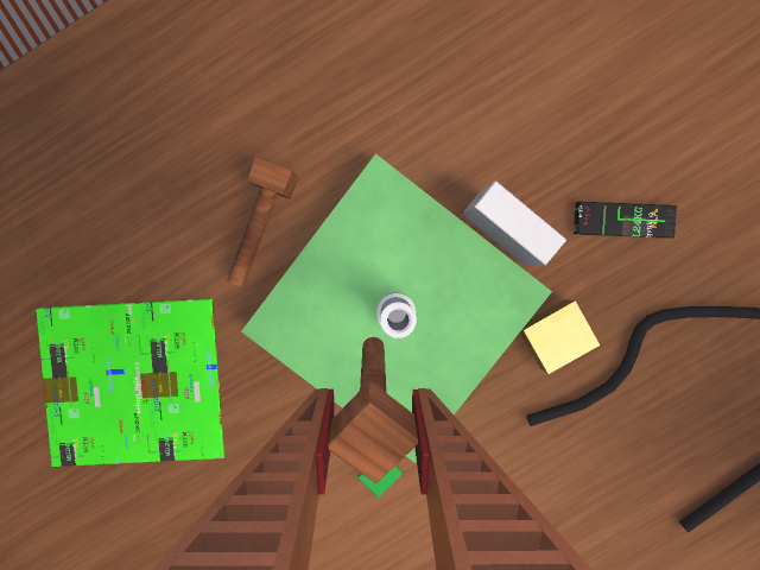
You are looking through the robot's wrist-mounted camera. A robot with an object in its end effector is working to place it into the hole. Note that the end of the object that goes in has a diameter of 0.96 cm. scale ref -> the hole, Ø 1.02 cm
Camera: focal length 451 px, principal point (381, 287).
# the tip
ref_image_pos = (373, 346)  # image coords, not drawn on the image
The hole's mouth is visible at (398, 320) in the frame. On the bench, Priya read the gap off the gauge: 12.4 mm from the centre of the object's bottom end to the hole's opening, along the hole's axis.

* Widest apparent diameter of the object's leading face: 22 px
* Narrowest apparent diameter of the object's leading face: 20 px
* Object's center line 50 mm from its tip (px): (373, 409)
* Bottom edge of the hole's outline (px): (398, 331)
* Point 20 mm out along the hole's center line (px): (399, 326)
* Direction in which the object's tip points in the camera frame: [-0.01, -0.30, 0.95]
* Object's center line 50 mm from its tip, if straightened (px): (370, 375)
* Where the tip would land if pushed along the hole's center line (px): (373, 341)
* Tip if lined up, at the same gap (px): (399, 324)
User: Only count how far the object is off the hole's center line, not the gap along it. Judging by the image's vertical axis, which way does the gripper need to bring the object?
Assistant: Up
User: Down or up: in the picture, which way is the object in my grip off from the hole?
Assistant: down
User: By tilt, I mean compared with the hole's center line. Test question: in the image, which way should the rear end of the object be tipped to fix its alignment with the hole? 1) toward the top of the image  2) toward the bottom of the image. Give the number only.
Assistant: 1
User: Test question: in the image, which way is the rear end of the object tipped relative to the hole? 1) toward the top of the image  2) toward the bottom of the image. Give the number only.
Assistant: 2
